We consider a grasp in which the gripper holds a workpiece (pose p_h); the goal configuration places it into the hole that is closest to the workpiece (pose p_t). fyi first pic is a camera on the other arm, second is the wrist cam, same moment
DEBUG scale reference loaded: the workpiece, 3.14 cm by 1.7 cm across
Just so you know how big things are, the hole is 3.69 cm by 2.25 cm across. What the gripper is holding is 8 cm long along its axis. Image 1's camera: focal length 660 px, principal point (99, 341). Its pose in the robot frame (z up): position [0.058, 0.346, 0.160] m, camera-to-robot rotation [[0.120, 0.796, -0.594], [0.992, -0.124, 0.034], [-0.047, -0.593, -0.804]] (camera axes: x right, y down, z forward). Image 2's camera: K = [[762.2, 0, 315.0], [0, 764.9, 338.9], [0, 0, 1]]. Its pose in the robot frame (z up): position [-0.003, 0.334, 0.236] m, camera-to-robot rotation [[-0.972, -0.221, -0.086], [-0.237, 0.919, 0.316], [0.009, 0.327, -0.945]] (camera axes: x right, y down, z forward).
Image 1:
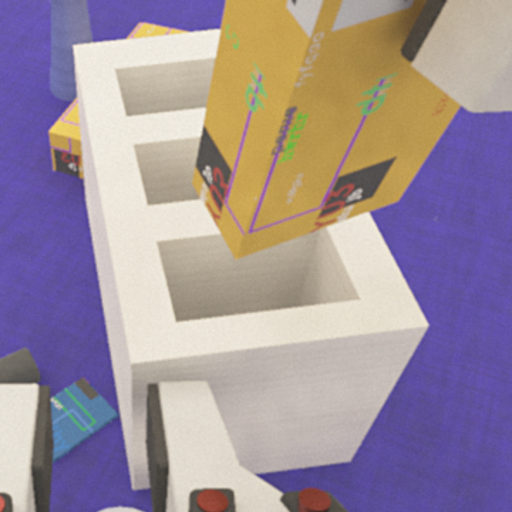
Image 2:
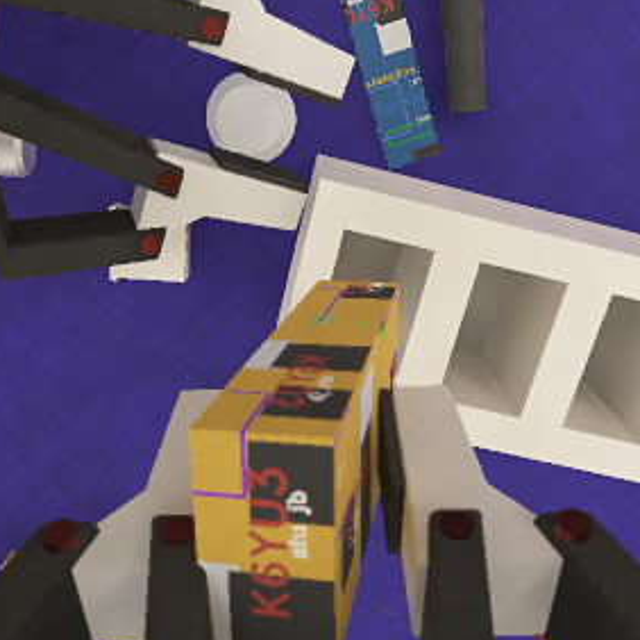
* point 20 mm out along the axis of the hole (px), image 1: (269, 194)
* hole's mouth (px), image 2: (369, 312)
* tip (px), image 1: (294, 192)
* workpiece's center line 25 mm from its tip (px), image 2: (339, 393)
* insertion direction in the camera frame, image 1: [0.05, 0.59, 0.80]

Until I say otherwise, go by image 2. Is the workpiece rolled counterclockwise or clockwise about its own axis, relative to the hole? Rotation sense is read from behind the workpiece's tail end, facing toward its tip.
counterclockwise

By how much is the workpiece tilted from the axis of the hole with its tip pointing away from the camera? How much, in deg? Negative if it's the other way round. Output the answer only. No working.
5

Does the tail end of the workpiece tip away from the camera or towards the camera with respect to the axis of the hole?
towards
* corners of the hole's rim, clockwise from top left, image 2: (343, 228), (435, 250), (393, 390), (307, 370)
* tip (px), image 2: (358, 352)
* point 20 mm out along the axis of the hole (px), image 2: (376, 339)
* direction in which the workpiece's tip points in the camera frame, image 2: [0.19, -0.29, 0.94]
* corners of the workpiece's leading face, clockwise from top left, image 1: (191, 183), (347, 131), (398, 201), (235, 259)
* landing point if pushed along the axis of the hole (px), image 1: (272, 280)
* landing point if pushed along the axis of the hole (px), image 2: (352, 319)

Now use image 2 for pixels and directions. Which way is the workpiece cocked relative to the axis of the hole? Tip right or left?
right

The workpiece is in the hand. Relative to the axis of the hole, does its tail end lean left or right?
left
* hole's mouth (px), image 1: (253, 269)
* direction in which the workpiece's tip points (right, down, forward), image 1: [0.01, 0.42, 0.91]
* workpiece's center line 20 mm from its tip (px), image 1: (329, 107)

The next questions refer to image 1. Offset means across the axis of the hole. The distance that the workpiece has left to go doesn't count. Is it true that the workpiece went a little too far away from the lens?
No

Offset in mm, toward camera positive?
2 mm
